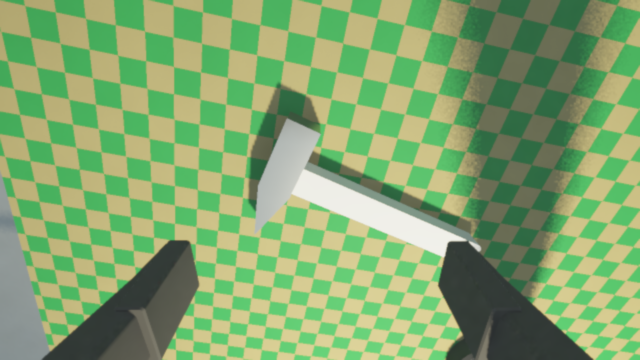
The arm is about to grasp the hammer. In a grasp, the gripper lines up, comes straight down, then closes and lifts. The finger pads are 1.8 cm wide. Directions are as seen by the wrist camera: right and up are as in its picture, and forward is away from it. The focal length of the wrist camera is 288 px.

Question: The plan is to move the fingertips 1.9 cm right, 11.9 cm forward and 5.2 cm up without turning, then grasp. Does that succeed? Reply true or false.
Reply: false
